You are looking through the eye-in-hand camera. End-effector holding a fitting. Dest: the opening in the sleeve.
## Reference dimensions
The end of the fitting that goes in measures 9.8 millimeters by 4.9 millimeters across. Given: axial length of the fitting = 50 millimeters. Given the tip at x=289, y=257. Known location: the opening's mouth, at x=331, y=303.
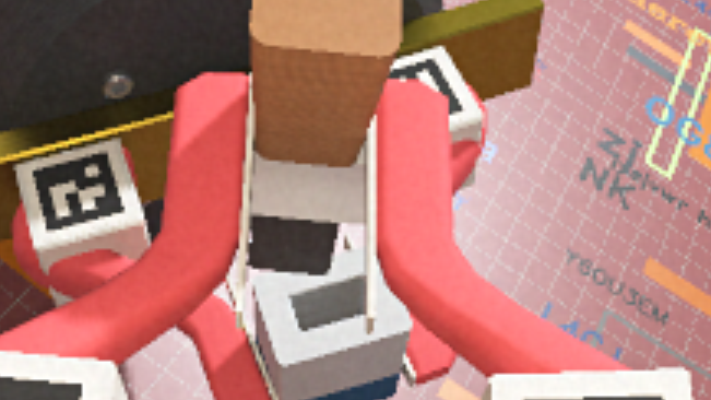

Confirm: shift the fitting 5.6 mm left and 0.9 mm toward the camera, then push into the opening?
Not yet. That move goes the wrong way. Swing the fitting's back end 4 degrees left, pivoting on its tip. Turn it 21 degrees counterclockwise, as seen from its back end. Move the fitting 5.6 mm right and 0.9 mm toward the camera. Then push it straight in.
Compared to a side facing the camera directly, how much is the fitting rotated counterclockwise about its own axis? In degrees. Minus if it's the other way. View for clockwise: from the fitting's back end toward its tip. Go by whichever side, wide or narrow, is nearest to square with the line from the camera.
+3
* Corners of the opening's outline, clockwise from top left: x=288, y=296, x=362, y=275, x=375, y=310, x=300, y=331
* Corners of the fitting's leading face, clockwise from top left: x=256, y=239, x=323, y=245, x=321, y=275, x=253, y=269
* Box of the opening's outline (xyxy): [288, 275, 375, 331]
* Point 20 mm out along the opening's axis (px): x=337, y=237
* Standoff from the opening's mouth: 11.9 mm
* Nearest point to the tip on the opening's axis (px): x=334, y=266
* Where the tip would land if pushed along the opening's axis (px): x=288, y=295
